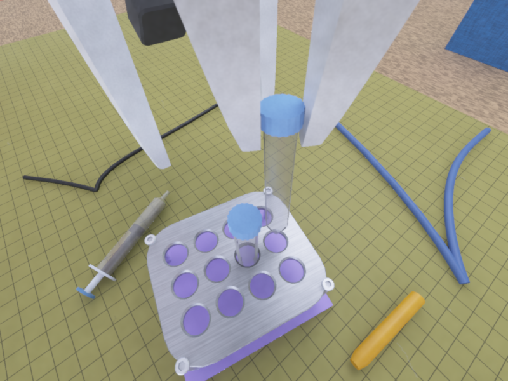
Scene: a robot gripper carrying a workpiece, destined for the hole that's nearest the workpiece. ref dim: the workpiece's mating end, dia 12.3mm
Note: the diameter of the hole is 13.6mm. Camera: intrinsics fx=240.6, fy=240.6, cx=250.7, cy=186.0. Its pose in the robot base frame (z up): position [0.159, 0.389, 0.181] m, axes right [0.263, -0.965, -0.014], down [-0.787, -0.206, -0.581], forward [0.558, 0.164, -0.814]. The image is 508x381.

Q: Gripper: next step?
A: Swing the workpiece's upper end 4 degrees to the right and 4 degrees nearer to the camera, pivoting on its leading end. Shift the workpiece 1.6 mm nearer to the camera. Then guide it straight in.
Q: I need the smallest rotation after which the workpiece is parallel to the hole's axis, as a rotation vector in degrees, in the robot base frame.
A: [4, -4, 0]
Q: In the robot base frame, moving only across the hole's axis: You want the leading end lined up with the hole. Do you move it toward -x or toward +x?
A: -x
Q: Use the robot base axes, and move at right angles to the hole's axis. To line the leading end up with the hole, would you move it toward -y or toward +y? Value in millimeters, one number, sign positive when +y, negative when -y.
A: -0.5
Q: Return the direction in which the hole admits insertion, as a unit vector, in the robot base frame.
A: [0.00, 0.00, -1.00]
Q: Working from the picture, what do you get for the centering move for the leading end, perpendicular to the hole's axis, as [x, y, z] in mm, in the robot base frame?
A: [-1.6, -0.5, 0.0]
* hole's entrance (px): (275, 240)
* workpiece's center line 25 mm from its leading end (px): (277, 207)
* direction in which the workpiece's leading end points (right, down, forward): [0.06, 0.65, 0.76]
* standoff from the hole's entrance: 9.1 mm
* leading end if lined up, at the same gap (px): (276, 234)
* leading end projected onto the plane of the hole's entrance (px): (275, 238)
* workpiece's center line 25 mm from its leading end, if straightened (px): (280, 210)
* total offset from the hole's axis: 1.6 mm
